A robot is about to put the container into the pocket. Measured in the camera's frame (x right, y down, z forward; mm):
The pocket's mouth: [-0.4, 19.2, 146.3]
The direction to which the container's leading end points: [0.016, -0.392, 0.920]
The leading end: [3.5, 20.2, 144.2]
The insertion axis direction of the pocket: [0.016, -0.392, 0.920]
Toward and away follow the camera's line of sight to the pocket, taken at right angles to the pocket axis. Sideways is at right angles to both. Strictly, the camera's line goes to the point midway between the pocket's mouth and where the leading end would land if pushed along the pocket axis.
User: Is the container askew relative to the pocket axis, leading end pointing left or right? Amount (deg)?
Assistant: 0°
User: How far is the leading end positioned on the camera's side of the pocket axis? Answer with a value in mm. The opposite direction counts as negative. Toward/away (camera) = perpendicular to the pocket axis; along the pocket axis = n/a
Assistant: -0.1
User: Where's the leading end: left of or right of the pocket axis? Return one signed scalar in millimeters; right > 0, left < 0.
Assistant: 3.9
